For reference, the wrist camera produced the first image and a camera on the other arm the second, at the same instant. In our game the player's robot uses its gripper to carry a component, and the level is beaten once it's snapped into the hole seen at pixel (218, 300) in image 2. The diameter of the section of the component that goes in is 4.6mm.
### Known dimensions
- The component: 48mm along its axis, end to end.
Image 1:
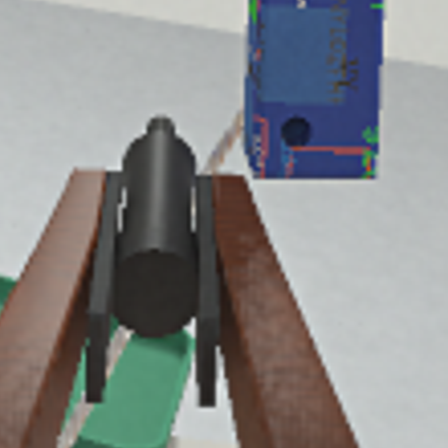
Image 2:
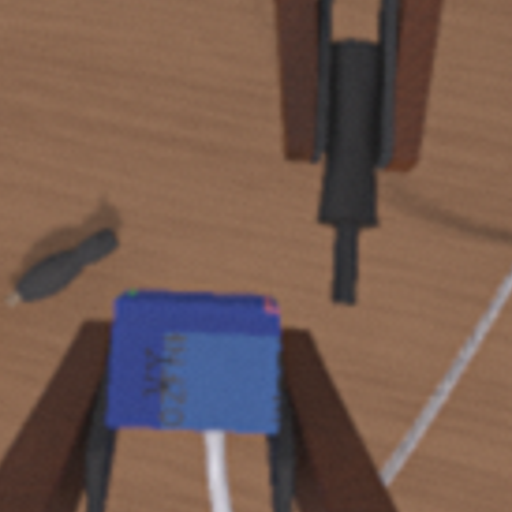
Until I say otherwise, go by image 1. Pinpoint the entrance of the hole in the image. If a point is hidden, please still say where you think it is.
[296, 132]

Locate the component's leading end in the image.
[160, 128]

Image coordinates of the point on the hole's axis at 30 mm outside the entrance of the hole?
[332, 209]

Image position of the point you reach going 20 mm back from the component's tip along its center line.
[158, 185]

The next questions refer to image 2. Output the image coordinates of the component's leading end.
[343, 304]

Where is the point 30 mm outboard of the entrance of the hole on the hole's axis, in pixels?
[223, 132]

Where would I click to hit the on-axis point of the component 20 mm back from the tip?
[348, 191]

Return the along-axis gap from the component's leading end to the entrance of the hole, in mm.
0.4

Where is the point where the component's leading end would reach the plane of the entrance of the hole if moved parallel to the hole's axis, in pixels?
[343, 306]

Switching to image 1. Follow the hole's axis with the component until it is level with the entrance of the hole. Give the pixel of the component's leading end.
[160, 128]

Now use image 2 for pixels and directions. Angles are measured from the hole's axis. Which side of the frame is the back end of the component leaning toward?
Right

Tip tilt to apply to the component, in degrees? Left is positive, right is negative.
-3°

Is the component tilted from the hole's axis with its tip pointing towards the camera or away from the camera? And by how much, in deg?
4° towards

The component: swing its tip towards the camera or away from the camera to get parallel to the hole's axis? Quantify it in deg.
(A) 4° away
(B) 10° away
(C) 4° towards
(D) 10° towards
A
